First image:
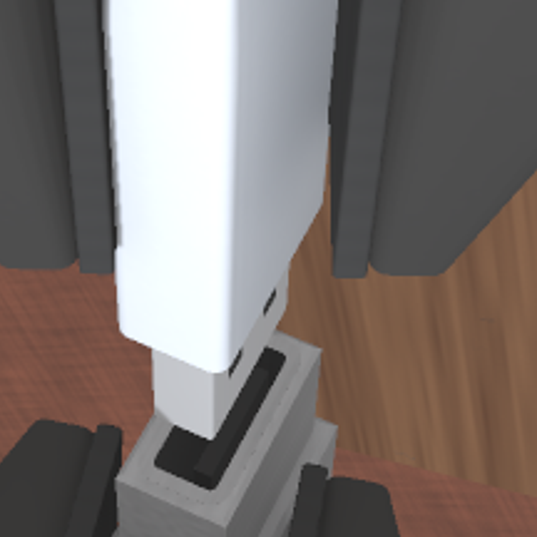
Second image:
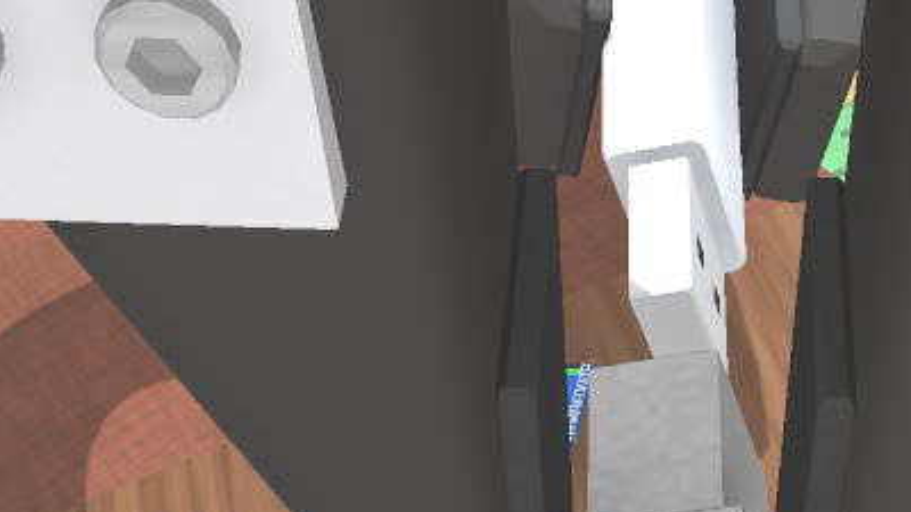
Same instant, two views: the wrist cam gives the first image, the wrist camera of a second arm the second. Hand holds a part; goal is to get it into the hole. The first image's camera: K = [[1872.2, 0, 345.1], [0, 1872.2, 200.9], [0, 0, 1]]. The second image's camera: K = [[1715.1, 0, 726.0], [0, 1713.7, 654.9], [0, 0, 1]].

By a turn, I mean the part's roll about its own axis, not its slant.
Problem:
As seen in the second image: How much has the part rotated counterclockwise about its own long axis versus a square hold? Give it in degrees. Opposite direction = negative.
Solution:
25.2
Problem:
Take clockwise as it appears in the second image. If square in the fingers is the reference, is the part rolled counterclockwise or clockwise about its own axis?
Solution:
Counterclockwise
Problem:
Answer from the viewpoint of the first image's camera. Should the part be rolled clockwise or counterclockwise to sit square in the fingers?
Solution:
Counterclockwise
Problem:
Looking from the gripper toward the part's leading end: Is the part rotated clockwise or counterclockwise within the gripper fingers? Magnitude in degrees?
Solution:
Clockwise, 25.2 degrees
